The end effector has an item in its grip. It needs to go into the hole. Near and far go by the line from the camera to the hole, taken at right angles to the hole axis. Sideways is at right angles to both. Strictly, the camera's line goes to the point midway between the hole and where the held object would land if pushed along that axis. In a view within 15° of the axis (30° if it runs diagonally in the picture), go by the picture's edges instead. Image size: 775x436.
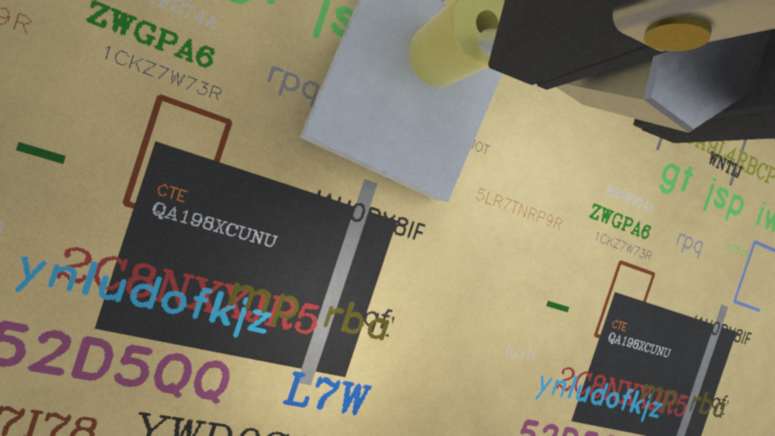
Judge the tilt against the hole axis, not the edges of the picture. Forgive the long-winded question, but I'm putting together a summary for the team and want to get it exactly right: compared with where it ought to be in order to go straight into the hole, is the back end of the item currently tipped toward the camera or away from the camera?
Toward
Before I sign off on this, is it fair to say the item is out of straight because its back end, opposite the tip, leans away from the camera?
No
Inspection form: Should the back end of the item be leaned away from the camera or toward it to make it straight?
The back end should be leaned 12° away from the camera.
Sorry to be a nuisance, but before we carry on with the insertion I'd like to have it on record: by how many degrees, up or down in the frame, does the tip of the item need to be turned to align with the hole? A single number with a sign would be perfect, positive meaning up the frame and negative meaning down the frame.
-13°
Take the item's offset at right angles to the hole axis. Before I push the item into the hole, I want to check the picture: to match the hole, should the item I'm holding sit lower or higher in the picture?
higher
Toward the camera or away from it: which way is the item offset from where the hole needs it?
Toward
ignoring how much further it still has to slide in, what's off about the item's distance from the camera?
it's too close
